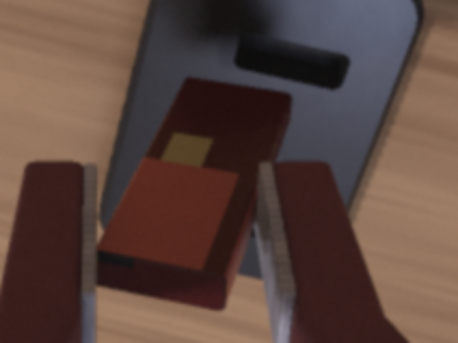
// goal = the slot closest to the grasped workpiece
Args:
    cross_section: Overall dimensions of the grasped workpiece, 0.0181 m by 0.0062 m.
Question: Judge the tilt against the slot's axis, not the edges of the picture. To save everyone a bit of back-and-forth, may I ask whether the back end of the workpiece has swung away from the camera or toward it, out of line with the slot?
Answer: Toward
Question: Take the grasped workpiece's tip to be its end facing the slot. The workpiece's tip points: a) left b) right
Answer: b
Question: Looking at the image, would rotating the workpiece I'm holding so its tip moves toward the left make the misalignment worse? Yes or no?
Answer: No
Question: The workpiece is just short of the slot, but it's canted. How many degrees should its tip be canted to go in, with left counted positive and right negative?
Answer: +11°
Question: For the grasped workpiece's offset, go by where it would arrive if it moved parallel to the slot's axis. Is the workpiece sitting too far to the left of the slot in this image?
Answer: Yes
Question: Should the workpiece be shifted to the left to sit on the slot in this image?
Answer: No
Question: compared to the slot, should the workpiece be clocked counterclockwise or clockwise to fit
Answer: clockwise
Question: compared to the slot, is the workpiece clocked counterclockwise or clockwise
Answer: counterclockwise
